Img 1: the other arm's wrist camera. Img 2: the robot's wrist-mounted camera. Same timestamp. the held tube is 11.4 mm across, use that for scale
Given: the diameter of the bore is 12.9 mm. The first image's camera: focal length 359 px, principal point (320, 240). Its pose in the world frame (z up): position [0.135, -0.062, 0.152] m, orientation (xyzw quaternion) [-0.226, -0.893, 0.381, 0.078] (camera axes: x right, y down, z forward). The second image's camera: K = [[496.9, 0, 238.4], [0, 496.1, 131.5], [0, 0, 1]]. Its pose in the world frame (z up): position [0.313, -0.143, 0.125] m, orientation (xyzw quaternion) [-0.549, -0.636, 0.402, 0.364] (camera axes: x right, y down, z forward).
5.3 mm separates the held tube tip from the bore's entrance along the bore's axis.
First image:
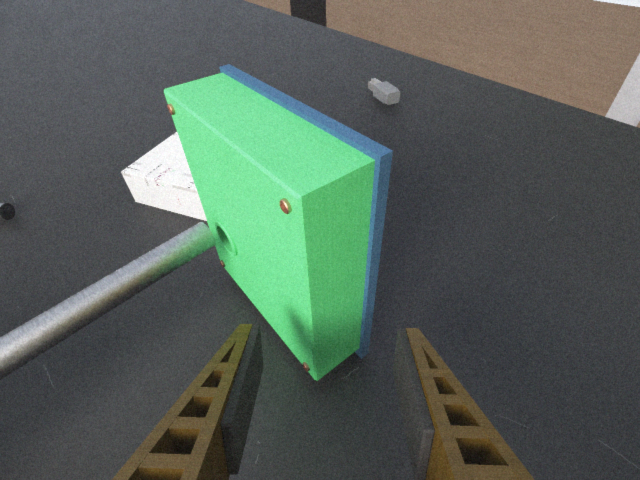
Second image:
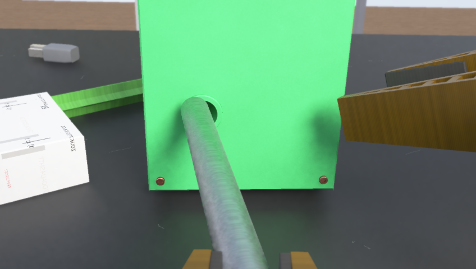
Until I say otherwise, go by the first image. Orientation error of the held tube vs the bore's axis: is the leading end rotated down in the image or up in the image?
up

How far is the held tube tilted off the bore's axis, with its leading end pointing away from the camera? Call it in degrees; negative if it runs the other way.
6.0

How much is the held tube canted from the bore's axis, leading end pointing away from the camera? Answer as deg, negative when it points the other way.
6.0

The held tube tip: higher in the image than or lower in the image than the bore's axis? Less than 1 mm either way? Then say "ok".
higher

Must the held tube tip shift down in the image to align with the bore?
yes

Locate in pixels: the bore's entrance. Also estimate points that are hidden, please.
(224, 239)

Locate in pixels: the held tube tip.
(207, 233)

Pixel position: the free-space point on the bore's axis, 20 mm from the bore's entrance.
(180, 260)

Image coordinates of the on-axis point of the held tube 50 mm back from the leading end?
(88, 305)

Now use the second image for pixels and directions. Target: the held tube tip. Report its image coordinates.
(194, 109)

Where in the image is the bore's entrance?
(202, 114)

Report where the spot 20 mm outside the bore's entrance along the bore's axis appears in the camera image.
(201, 134)

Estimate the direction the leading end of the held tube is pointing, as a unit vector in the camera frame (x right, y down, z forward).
[-0.19, -0.41, 0.89]

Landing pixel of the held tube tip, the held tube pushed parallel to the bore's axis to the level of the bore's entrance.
(194, 105)

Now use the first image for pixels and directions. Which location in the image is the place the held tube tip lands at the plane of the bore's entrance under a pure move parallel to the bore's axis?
(219, 228)

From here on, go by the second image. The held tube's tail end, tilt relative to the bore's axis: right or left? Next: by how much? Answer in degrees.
right, 8.0°

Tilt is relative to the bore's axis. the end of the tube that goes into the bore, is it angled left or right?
left
